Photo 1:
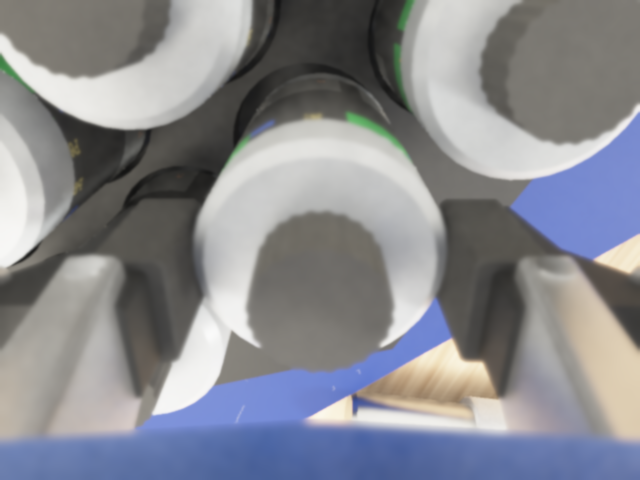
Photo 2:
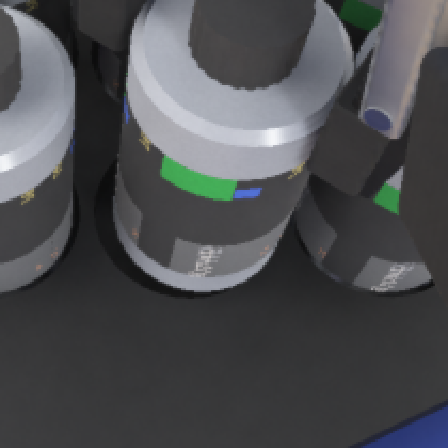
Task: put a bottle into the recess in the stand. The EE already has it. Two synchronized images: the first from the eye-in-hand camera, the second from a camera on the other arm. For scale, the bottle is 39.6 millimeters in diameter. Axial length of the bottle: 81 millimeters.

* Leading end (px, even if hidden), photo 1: [320, 145]
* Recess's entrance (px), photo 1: [309, 143]
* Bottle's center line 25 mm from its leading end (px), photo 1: [320, 175]
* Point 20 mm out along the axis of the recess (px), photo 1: [307, 165]
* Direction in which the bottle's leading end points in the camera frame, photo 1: [0.00, -0.45, 0.89]
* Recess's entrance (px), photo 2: [184, 212]
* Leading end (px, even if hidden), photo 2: [196, 215]
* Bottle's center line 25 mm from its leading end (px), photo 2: [210, 164]
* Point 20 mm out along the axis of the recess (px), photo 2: [194, 172]
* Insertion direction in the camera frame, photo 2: [-0.04, 0.52, 0.85]
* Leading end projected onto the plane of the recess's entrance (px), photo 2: [195, 219]
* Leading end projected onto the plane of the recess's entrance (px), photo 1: [319, 143]

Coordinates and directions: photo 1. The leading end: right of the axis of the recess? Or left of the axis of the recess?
Right

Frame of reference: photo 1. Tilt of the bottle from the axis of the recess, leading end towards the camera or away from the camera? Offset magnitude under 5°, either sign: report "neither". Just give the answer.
neither
